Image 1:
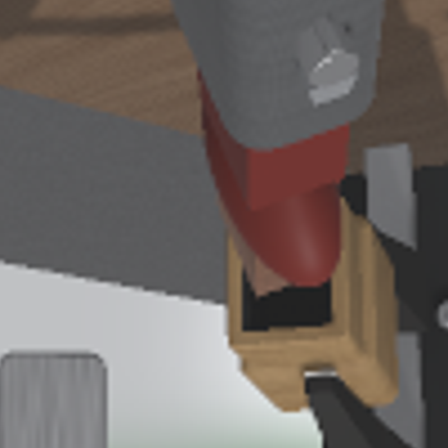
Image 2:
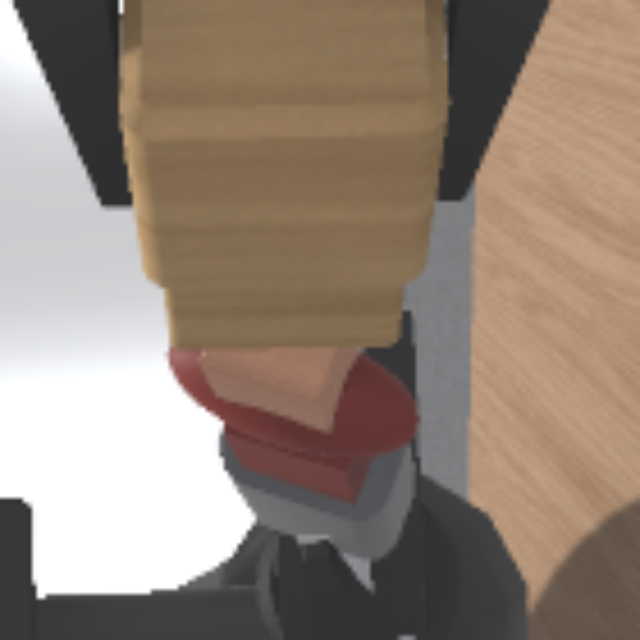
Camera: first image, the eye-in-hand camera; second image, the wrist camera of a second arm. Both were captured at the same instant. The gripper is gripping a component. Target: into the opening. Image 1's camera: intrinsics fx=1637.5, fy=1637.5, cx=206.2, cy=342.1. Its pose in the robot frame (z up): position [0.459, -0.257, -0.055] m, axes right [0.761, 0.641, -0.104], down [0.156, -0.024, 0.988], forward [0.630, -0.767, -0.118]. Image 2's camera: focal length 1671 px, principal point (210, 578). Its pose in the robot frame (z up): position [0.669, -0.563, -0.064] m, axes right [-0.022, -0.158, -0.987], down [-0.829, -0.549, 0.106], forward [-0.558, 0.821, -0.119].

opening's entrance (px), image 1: (286, 271)
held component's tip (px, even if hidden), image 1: (271, 241)
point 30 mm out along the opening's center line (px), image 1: (231, 197)
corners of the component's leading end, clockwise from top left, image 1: (221, 212), (286, 188), (323, 271), (257, 296)
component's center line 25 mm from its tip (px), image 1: (271, 149)
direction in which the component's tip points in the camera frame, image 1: [0.04, 0.36, 0.93]
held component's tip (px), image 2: (274, 338)
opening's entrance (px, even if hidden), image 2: (283, 269)
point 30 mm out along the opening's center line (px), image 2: (283, 418)
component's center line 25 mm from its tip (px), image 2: (297, 400)
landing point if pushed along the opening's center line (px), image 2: (272, 255)
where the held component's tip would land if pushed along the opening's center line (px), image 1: (297, 276)
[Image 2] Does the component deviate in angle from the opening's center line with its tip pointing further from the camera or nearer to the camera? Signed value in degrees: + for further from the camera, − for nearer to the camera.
-13
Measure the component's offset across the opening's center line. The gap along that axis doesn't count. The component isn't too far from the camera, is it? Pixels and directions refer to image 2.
Yes, it is.
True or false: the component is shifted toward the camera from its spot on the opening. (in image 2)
False
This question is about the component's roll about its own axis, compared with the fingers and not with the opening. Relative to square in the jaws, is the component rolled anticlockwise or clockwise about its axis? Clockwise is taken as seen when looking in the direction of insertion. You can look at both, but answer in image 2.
anticlockwise
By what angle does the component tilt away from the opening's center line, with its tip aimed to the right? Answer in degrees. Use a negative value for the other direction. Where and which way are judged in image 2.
-6
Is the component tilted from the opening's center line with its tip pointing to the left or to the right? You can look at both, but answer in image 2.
left
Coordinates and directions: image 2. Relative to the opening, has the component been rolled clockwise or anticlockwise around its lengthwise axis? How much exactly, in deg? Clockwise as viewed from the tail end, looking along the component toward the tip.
21° anticlockwise
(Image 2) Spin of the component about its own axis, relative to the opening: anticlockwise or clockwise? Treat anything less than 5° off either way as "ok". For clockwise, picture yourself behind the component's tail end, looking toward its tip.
anticlockwise
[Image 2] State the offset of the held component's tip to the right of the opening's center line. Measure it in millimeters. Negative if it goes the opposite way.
-1
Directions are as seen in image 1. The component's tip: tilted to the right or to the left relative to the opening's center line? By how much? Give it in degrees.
13° left
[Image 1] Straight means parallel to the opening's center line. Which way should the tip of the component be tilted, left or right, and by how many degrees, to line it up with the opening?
Right, 13 degrees
